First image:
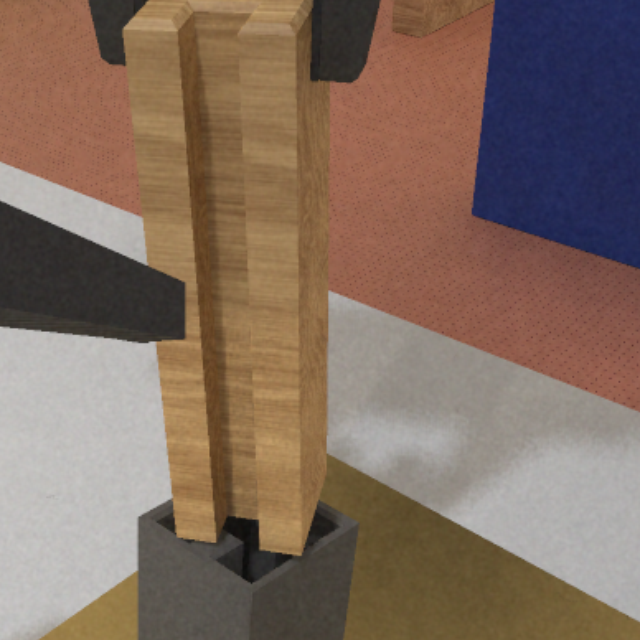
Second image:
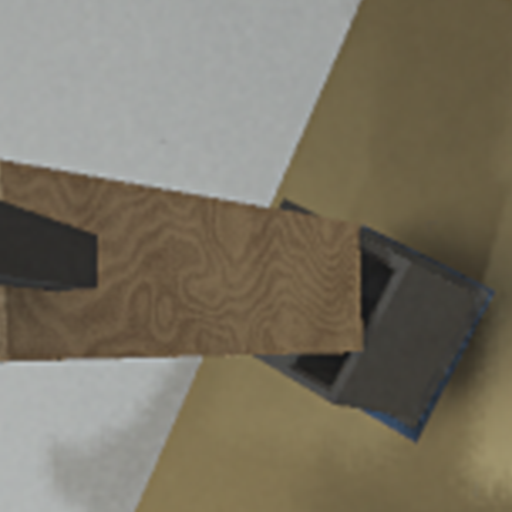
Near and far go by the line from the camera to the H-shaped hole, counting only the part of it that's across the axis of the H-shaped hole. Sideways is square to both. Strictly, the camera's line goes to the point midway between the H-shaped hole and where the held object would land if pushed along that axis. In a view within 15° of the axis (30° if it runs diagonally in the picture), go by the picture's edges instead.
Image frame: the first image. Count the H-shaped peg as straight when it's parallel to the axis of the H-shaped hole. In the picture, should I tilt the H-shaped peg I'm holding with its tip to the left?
Yes
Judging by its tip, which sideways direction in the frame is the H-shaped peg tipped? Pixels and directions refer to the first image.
Right
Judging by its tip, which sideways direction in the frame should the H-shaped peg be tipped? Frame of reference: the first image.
Left
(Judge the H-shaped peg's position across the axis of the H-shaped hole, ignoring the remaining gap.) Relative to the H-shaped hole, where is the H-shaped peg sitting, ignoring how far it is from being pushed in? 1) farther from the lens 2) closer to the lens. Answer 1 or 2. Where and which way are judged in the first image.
1
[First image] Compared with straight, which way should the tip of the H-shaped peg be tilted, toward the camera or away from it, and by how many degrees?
Toward the camera, 6°
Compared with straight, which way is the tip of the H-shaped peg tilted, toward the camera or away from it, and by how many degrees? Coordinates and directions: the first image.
Away from the camera, 6°
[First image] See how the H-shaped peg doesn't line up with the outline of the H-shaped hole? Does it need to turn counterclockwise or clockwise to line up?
clockwise
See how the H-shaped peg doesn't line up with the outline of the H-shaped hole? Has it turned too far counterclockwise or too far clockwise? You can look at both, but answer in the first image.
counterclockwise
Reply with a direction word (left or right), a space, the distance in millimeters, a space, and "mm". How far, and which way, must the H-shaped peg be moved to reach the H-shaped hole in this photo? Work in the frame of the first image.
left 1 mm
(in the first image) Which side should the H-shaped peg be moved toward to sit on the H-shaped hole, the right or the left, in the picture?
left
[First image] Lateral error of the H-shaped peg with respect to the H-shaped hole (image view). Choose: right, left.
Right
